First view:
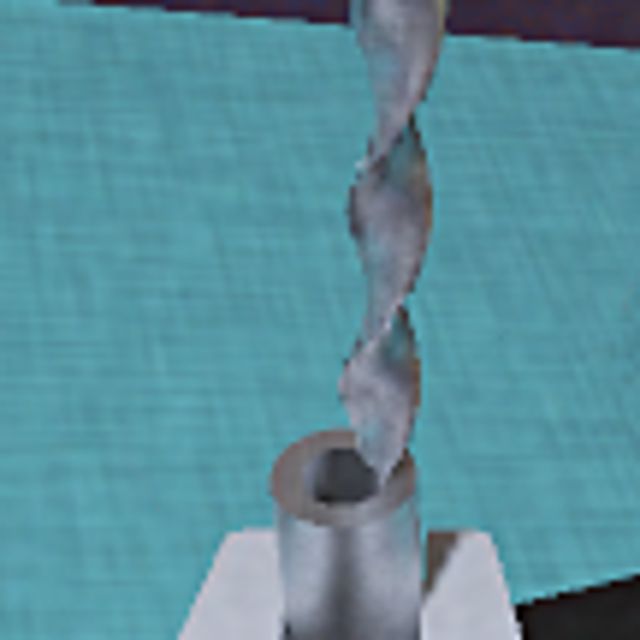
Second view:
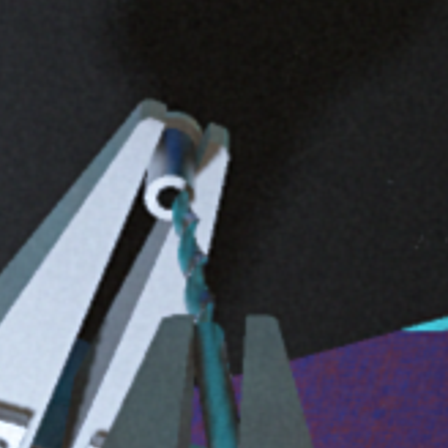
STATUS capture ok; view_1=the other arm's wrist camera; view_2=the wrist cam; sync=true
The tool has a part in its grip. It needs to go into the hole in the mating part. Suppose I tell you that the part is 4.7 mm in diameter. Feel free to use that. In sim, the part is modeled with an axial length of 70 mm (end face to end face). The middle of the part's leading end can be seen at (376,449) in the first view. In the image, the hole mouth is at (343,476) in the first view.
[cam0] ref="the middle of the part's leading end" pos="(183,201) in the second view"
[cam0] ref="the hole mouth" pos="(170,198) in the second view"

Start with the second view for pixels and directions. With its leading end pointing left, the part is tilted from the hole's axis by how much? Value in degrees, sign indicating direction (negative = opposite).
5
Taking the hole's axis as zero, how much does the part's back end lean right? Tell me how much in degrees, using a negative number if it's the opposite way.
5
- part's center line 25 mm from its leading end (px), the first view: (395,71)
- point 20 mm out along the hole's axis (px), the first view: (322,194)
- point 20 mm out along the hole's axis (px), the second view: (168,261)
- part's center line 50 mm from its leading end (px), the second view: (215,384)
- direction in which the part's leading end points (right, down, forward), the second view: [-0.17, -0.59, 0.79]
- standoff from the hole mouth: 1.3 mm
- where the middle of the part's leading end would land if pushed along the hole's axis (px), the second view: (183,198)
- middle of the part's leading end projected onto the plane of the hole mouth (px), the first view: (377,466)
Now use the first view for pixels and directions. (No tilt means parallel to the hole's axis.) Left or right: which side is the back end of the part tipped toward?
Right
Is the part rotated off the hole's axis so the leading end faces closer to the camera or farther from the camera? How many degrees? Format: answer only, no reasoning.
closer, 2 deg
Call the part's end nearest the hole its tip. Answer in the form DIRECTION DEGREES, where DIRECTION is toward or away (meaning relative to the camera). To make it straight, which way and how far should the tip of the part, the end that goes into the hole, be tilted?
away 2
